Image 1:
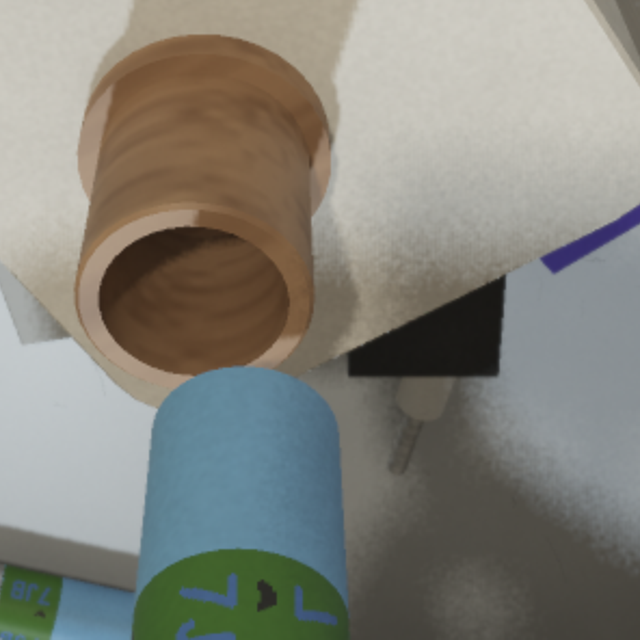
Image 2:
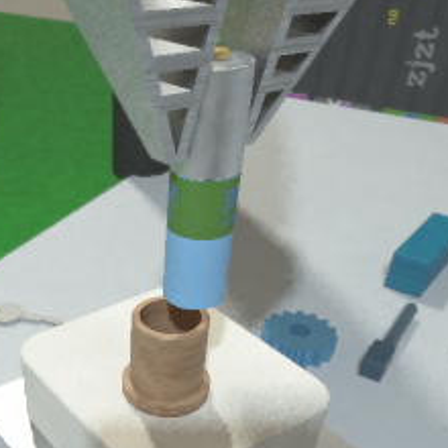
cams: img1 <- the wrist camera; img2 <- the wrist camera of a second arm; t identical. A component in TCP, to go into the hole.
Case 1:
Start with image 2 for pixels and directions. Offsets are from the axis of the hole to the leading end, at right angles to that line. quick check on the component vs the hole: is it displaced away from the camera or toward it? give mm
toward the camera, 4.3 mm

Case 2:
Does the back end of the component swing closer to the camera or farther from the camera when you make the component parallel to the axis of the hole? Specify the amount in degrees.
0°
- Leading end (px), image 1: [245, 433]
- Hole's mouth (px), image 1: [193, 303]
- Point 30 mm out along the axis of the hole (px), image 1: [170, 615]
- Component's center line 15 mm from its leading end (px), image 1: [241, 595]
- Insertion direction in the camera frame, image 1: [0.03, -0.49, 0.87]
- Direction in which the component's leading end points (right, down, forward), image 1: [0.03, -0.49, 0.87]
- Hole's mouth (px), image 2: [170, 315]
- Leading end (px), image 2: [193, 293]
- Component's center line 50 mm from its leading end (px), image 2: [216, 57]
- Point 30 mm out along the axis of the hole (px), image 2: [178, 199]
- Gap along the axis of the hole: 9.3 mm
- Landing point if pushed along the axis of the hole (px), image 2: [190, 327]
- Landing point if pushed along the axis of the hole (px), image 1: [247, 350]
